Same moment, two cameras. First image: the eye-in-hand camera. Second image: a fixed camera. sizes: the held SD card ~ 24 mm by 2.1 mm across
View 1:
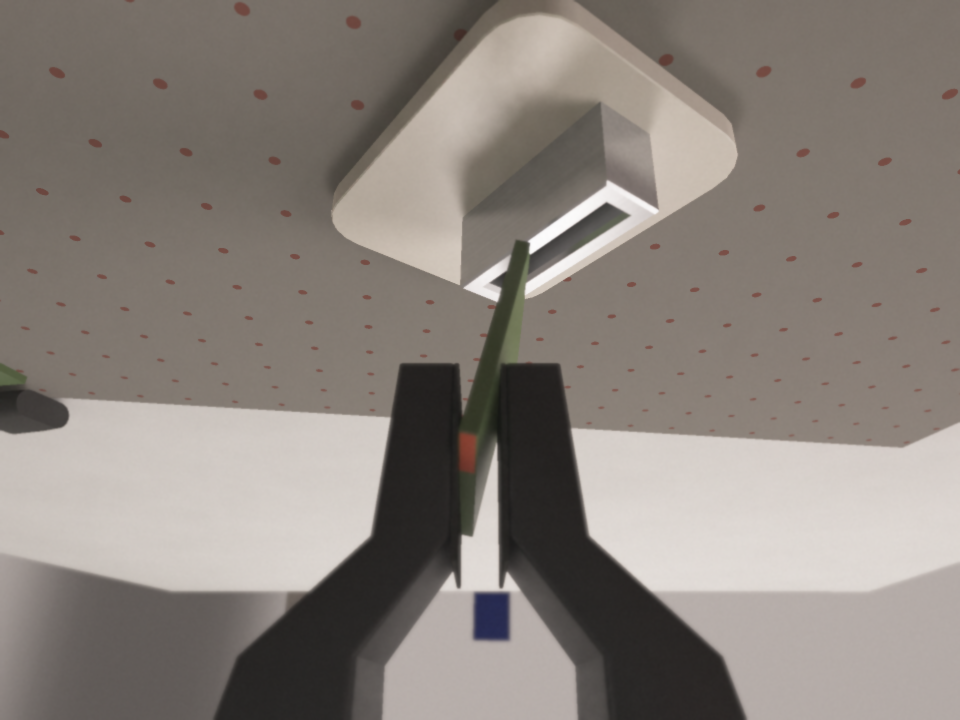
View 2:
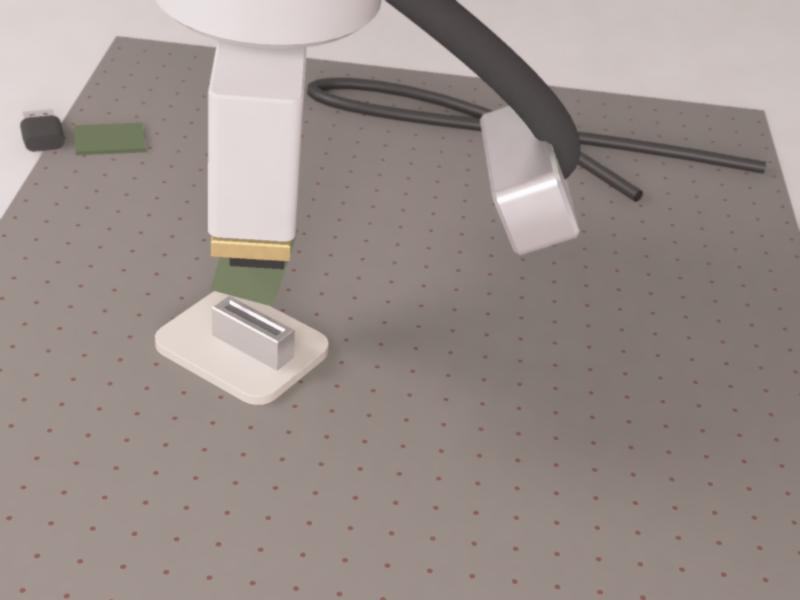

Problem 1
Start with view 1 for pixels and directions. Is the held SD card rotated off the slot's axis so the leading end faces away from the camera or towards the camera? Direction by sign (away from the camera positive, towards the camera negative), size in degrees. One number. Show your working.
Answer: If it were straight, the held SD card would be seen about 60° from end-on
It's seen about 45° from end-on
Its back end leans 60 - 45 = 15° towards the camera, so its leading end points away from the camera
So: 15
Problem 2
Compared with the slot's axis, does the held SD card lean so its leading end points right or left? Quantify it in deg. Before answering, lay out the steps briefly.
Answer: Leading end at (517, 303)
30 mm back along its center line: (470, 476)
If it were straight, that would be at (518, 506)
The difference has a component of 44.5 px left
At about 8.07 px/mm, that's 44.5 / 8.07 = 5.5 mm
Its back end leans asin(5.5 / 30) = 11° that way, so its leading end points right
So: 11° right
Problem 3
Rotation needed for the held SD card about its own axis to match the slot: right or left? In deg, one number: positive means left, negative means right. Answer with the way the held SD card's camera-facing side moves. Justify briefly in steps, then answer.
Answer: Across its leading end, its midline runs from (510, 302) to (524, 304)
Matched to the slot, that would run from (511, 299) to (522, 307)
So it's rolled about 37° left
So: -37
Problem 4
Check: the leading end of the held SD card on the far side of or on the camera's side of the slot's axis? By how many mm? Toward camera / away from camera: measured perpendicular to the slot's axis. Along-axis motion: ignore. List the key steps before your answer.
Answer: View 1: leading end at (517, 303), slot at (550, 254)
View 2: leading end at (241, 297), slot at (252, 318)
Let g be the gap along the axis, d the offset away from view 1's camera, and s the offset to the right in view 1
s ≈ -5.0 mm
In view 1 it looks 6.9 mm out along the axis: 0.83 g + 0.56 d + 0.02 s = 6.9
In view 2 it looks -4.1 mm across the axis (right is positive): -1.0 d + 0.03 s = -4.1
Solving: g = 5.8 mm, d = 4.0 mm
So: 4.0 mm to the far side
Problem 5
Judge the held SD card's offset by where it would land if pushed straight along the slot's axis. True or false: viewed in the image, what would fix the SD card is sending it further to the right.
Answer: True
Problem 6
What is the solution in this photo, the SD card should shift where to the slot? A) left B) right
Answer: B
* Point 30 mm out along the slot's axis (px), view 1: (557, 453)
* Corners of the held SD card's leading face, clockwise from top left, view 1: (516, 238), (531, 241), (518, 357), (505, 355)
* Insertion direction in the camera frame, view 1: [0.02, -0.90, 0.43]
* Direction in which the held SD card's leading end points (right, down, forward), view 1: [0.22, -0.74, 0.64]
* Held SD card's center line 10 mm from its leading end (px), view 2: (249, 274)
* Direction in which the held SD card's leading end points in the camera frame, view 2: [-0.32, 0.86, 0.40]
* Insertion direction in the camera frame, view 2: [-0.08, 0.79, 0.61]
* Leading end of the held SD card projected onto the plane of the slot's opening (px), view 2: (241, 309)
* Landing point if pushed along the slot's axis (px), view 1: (516, 270)
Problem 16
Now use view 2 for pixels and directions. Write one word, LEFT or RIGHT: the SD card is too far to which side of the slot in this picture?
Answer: LEFT
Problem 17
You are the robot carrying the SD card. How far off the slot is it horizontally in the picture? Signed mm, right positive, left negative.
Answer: -4.1 mm
